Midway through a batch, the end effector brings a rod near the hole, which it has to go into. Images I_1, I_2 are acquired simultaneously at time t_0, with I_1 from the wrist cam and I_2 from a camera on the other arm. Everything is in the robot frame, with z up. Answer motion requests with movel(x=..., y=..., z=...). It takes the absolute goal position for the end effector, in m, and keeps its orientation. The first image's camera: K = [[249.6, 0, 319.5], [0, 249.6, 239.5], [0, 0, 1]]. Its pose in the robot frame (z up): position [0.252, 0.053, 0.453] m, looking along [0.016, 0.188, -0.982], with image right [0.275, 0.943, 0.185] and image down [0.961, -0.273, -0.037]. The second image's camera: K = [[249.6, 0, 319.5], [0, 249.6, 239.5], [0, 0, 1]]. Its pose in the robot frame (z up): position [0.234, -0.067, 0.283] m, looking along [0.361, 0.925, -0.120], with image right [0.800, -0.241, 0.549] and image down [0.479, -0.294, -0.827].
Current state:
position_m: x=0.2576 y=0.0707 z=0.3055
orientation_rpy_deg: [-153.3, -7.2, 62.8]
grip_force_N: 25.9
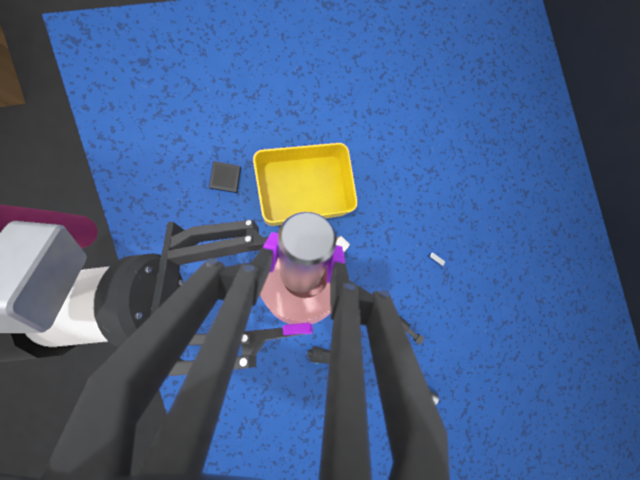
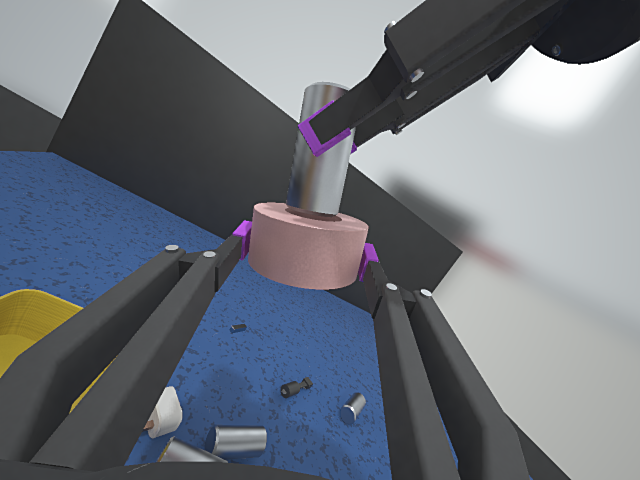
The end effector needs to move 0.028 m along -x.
movel(x=0.2296, y=0.0707, z=0.3055)
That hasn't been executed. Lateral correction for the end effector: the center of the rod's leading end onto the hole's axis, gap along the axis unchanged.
movel(x=0.2597, y=0.0734, z=0.3064)
